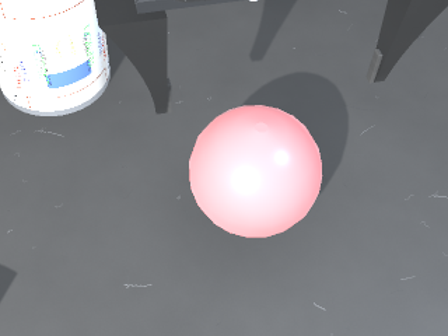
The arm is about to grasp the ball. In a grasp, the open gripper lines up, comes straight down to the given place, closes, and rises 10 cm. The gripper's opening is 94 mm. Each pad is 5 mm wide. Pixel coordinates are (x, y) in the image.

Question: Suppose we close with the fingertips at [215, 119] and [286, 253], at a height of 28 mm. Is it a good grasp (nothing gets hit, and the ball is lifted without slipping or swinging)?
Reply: Yes
